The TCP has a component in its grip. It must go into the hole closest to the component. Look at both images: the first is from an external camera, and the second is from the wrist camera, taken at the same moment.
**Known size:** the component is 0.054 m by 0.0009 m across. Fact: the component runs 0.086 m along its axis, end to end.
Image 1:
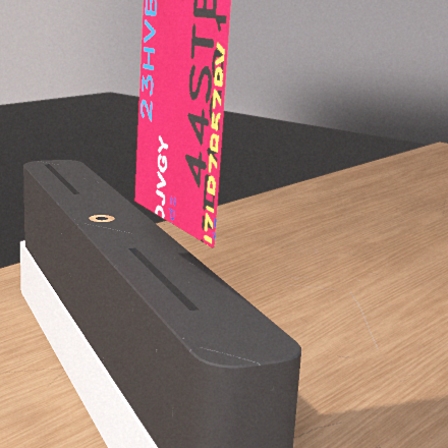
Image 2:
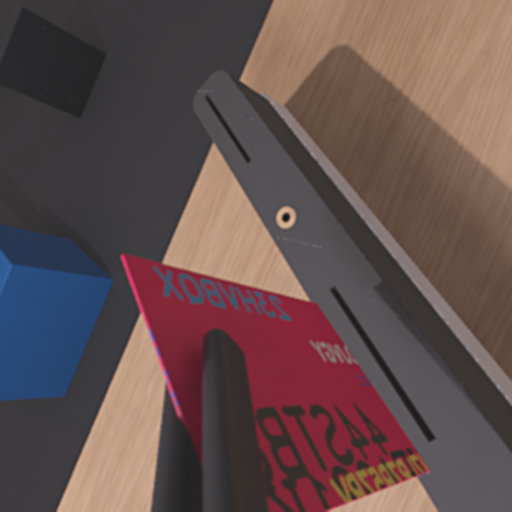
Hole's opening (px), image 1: (160, 276)
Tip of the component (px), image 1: (170, 222)
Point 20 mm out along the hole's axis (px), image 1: (162, 212)
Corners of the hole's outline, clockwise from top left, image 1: (128, 248), (135, 247), (199, 309), (190, 310)
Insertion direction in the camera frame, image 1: [-0.03, 0.95, 0.31]
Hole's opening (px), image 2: (376, 355)
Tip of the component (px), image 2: (365, 376)
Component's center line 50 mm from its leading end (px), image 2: (275, 373)
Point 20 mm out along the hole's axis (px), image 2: (350, 355)
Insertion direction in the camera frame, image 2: [0.68, 0.26, 0.68]
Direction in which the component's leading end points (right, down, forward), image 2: [0.67, 0.30, 0.67]
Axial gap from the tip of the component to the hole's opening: 19 mm
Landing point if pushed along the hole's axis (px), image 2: (389, 375)
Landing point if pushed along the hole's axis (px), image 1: (168, 284)
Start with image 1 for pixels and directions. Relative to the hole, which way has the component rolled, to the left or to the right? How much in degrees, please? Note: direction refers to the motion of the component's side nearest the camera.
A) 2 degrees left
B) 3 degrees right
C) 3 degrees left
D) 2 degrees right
B
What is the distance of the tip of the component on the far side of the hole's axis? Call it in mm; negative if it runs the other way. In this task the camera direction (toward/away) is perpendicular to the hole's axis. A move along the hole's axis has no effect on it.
-7
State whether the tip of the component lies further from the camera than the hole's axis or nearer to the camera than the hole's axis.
Nearer
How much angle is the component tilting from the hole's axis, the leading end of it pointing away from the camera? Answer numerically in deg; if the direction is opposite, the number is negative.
-2
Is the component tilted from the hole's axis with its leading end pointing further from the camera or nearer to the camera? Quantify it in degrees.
Nearer, 2 degrees
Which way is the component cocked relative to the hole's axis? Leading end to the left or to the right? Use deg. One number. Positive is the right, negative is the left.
-1
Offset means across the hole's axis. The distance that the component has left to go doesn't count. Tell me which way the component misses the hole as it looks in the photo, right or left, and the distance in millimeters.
Right, 3 millimeters
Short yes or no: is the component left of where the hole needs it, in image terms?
No
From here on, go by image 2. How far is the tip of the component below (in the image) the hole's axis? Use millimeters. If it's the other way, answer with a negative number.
6
